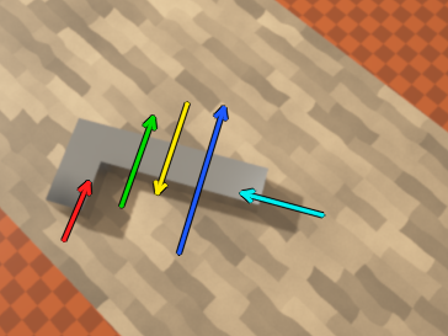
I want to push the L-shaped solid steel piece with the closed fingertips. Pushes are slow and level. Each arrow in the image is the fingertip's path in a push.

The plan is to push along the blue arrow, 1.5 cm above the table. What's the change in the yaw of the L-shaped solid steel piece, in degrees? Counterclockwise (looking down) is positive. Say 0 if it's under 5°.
47
